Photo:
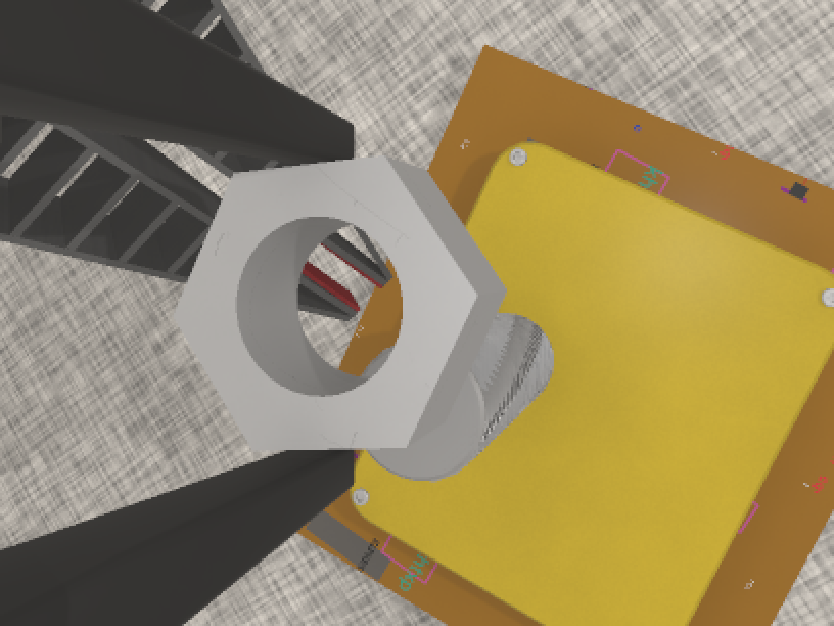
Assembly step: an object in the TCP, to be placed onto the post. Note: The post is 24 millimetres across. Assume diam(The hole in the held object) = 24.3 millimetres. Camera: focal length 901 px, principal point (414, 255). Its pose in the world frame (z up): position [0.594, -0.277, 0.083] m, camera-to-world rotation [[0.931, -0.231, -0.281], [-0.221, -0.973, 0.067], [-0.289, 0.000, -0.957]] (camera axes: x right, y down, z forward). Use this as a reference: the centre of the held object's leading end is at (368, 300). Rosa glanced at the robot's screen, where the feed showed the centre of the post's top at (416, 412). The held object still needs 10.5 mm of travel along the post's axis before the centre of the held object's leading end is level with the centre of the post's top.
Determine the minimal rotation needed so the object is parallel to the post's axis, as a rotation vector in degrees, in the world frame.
[0, 0, 0]
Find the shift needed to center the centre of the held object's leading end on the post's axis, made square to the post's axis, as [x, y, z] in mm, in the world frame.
[0.2, -19.6, 0.0]
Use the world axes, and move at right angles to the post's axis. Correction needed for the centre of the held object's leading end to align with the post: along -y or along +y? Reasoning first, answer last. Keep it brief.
Move toward the bottom of the picture ≈ 19.5 mm, along [0.12, -0.99, 0.00]
Move to the far side ≈ 2.0 mm, along [-0.99, -0.12, 0.00]
y: 19.5 × -0.99 + 2.0 × -0.12 = -19.5 mm
So: -y
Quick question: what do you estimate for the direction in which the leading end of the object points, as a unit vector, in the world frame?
[0.00, -0.01, -1.00]
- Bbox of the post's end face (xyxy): [355, 347, 480, 477]
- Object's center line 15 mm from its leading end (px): (332, 304)
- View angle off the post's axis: 19°
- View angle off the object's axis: 20°
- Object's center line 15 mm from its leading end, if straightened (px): (332, 305)
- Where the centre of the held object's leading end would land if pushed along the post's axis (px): (389, 297)
